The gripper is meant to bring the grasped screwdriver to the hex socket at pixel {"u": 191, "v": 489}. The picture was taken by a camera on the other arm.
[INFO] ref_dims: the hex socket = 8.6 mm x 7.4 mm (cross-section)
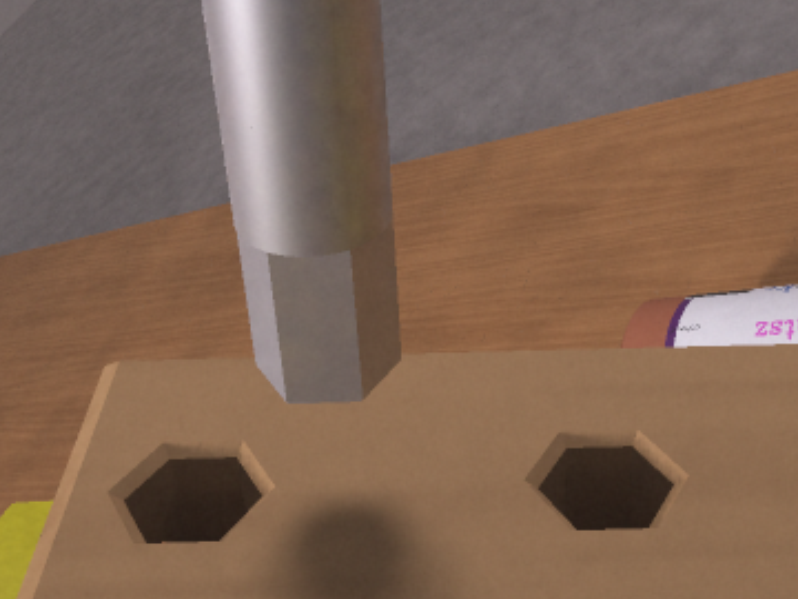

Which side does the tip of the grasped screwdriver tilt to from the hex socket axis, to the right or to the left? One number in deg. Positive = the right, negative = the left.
0.0
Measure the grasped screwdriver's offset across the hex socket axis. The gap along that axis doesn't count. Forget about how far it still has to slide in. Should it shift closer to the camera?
No
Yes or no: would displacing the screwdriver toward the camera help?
No
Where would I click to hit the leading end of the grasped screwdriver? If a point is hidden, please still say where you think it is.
(329, 368)
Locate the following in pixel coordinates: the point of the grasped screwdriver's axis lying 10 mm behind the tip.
(313, 214)
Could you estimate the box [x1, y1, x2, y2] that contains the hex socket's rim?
[124, 448, 258, 534]
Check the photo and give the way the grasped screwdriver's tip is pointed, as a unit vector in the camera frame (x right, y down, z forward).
[0.00, 0.83, 0.56]
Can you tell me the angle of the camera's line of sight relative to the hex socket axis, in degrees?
48.3°
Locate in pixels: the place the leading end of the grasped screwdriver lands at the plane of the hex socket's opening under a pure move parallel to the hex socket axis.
(343, 500)
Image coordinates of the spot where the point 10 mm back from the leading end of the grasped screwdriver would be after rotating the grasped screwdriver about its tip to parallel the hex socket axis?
(313, 214)
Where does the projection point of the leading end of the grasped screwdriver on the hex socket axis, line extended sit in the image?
(165, 358)
